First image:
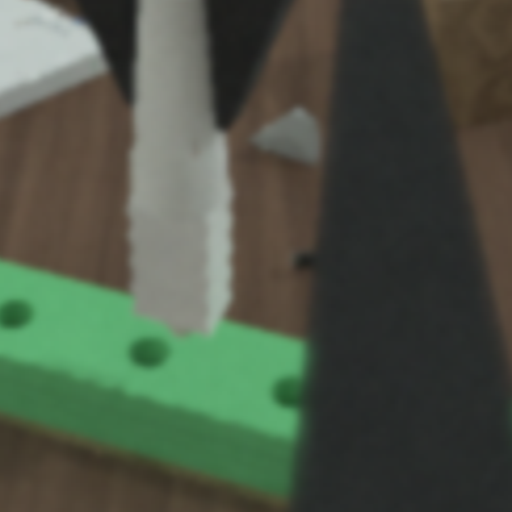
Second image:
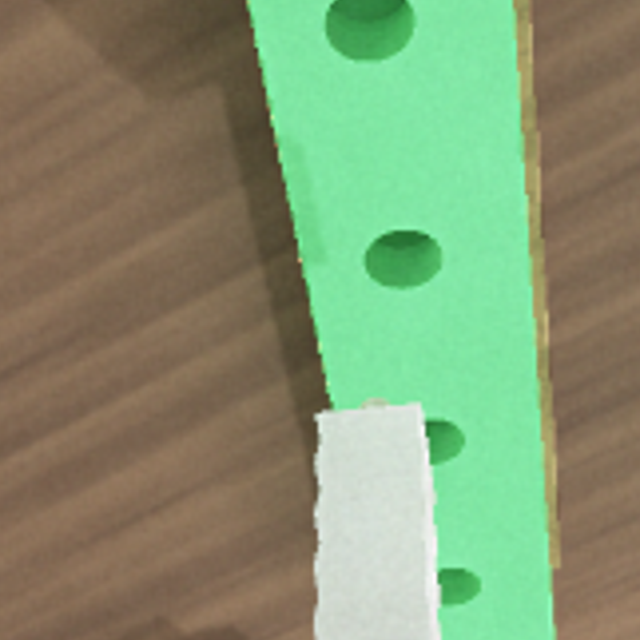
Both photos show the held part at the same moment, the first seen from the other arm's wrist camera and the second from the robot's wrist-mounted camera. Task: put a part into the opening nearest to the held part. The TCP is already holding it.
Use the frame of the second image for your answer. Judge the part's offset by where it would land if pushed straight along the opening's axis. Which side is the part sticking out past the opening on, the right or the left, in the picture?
left
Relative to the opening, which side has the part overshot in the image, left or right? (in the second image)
Left
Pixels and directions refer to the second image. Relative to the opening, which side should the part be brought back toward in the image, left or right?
Right
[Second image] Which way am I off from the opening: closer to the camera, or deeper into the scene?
Deeper into the scene.
